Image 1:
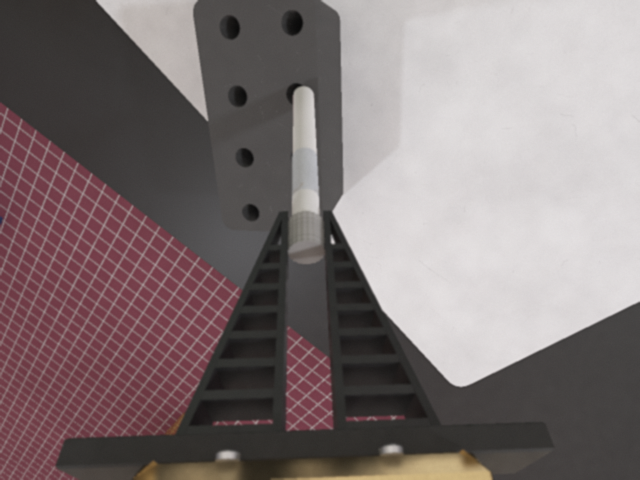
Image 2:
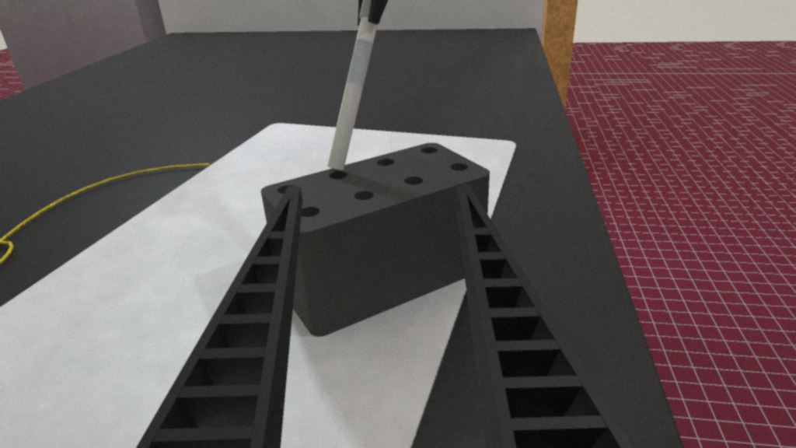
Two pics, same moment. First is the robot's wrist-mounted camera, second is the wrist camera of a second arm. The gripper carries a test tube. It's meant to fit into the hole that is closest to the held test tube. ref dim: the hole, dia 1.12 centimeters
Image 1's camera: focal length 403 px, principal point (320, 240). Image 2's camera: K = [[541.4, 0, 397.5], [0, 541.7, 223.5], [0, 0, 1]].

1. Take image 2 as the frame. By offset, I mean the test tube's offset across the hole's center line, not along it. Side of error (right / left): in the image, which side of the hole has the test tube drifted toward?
Left
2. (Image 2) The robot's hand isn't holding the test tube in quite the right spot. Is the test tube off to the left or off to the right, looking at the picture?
It's off to the left.
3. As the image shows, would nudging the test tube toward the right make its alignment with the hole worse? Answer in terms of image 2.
No
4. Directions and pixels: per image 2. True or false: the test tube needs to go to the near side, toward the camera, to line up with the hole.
True
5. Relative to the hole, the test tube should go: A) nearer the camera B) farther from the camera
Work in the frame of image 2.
A
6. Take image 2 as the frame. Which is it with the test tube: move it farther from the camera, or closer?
Move it closer to the camera, 4.2 mm.
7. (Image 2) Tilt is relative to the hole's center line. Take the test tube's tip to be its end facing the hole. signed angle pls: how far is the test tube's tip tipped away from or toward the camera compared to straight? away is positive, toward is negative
-23°
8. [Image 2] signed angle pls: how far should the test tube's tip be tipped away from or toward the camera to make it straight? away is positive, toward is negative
+23°
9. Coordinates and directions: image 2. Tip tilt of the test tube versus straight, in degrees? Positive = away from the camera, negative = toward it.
-23°
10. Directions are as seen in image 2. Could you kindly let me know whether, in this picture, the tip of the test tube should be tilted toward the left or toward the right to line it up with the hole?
The tip should be tilted toward the right.
